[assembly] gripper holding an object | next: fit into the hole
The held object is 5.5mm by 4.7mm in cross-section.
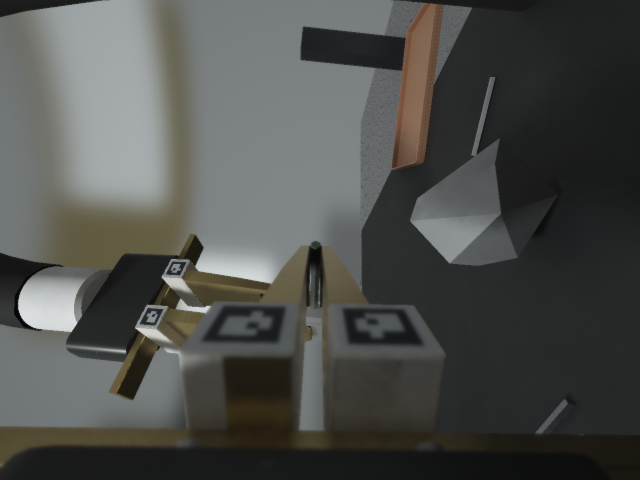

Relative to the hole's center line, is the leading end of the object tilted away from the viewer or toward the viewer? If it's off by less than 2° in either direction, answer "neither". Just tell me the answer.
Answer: neither

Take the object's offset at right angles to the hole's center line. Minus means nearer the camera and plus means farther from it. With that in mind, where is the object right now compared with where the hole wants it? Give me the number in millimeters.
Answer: -4.4 mm
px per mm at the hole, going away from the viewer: 1.3

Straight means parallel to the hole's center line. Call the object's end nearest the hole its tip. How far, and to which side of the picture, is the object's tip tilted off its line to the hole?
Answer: 2° to the left

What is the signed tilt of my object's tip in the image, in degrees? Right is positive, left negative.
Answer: -2°

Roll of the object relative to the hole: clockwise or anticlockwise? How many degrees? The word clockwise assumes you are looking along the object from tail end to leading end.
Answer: Can't tell exactly from this view: probably between 5° anticlockwise and 37° anticlockwise. I'd look again from closer, or from another side.
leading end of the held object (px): (314, 306)
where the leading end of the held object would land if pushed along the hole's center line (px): (314, 311)
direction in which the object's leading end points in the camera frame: [-0.02, 0.63, 0.78]

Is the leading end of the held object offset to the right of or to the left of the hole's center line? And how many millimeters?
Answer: left, 0.9 mm
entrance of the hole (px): (315, 305)
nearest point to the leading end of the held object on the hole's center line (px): (315, 299)
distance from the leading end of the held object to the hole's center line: 4.5 mm
